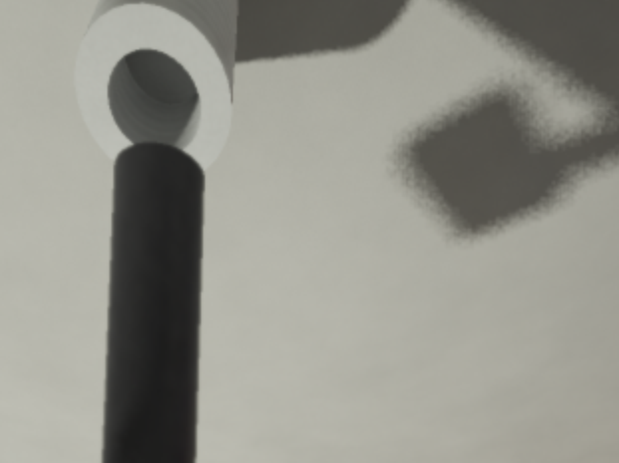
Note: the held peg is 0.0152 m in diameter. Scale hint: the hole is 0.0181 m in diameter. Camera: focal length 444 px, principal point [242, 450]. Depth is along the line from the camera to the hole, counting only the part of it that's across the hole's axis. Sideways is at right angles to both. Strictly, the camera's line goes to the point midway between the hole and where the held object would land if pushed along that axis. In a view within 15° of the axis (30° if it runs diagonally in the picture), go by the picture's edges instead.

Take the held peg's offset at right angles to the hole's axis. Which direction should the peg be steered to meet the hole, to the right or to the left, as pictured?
It should be steered to the left.
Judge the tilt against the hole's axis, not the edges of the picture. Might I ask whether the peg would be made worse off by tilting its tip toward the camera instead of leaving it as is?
Yes
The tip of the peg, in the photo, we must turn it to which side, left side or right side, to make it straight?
right
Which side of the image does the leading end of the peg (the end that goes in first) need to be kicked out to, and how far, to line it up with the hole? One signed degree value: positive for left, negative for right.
-8°
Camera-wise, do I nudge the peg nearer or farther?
farther
